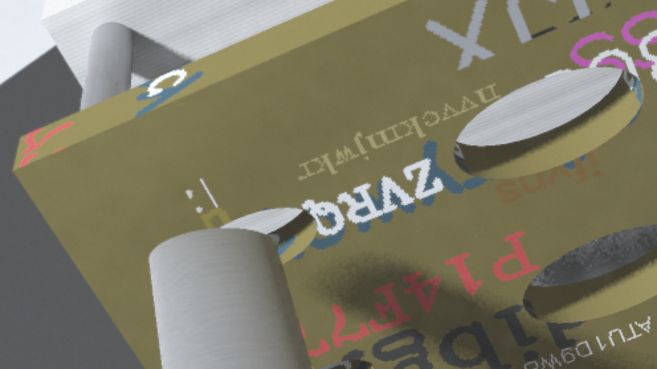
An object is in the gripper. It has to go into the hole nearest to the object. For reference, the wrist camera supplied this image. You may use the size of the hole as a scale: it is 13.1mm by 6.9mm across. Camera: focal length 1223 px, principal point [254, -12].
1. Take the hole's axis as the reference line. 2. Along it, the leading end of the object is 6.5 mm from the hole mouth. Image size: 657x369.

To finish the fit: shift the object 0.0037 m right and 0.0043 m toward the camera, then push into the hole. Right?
No. That move goes the wrong way. Swing the object's tail end 6° left, pivoting on its tip. Roll it 25° counterclockwise, as seen from its tail end. Move the object 0.0037 m right and 0.0043 m away from the camera. Then push it straight in.
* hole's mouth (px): [253, 245]
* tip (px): [213, 253]
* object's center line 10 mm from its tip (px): [228, 325]
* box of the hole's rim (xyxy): [189, 207, 317, 281]
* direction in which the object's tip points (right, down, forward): [-0.15, -0.39, 0.91]
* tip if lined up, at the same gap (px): [256, 289]
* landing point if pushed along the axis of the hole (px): [212, 210]
